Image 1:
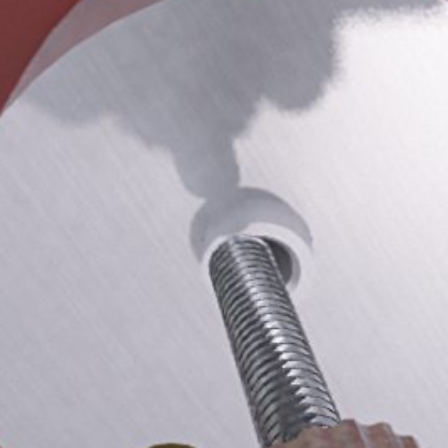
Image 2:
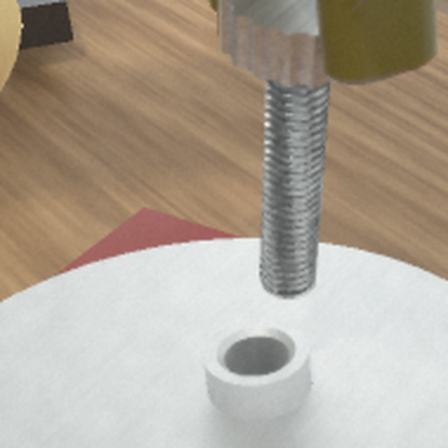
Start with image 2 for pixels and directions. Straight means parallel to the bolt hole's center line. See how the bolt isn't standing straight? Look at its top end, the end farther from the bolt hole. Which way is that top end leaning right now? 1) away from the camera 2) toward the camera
2

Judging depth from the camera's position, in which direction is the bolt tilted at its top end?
Toward the camera's position

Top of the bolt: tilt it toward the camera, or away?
Away

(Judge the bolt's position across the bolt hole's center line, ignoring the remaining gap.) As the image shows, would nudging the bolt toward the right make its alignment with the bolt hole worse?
Yes

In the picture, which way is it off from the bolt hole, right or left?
right

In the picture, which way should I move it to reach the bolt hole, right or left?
left

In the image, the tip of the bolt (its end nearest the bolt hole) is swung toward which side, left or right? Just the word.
left

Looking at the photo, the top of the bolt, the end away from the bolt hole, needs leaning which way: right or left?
left

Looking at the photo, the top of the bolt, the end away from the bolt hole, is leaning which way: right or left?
right

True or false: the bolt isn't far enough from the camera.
False
